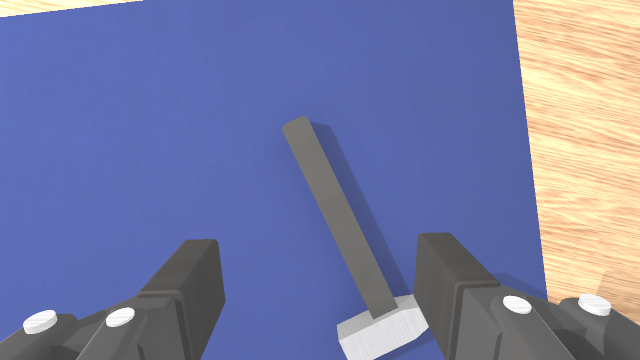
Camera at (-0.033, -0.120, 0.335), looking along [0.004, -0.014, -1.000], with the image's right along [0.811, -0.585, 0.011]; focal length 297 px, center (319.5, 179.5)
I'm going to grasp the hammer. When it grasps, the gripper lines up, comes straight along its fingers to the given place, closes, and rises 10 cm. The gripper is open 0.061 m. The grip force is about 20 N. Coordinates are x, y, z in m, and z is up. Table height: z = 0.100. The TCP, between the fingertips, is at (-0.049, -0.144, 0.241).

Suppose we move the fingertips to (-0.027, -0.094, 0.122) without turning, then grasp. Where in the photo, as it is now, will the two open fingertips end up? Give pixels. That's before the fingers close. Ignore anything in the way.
(259, 143) and (344, 141)

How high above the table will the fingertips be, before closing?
0.022 m

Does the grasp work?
No.

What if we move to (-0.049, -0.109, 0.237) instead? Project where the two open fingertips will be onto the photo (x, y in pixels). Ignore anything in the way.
(164, 181) and (348, 176)

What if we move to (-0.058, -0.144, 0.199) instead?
(235, 254) and (368, 250)
